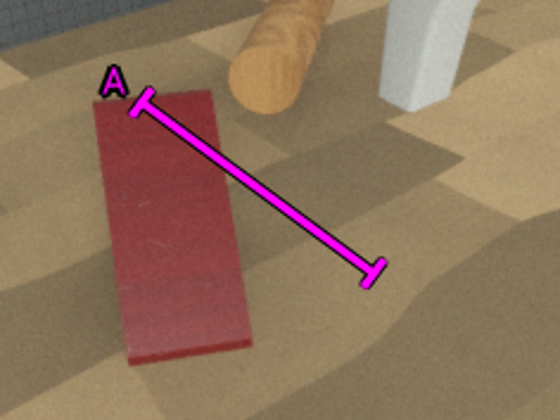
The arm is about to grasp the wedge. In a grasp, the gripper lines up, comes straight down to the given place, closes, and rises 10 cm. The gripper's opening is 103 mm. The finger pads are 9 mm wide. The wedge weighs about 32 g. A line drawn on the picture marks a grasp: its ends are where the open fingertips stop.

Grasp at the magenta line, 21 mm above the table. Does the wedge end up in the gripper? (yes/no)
no
